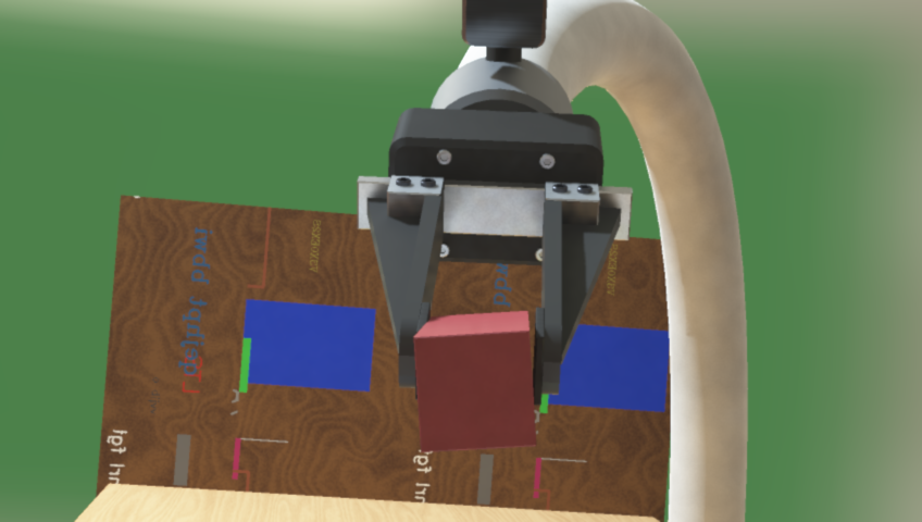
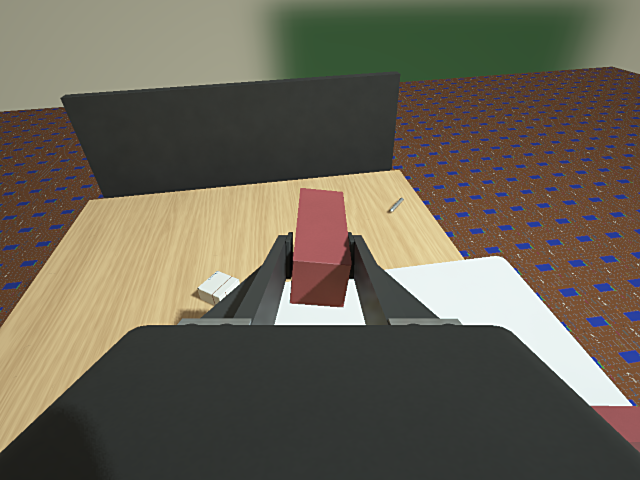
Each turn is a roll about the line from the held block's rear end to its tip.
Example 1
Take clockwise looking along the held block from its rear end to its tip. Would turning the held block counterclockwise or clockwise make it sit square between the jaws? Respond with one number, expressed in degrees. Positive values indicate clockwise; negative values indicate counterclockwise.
-6
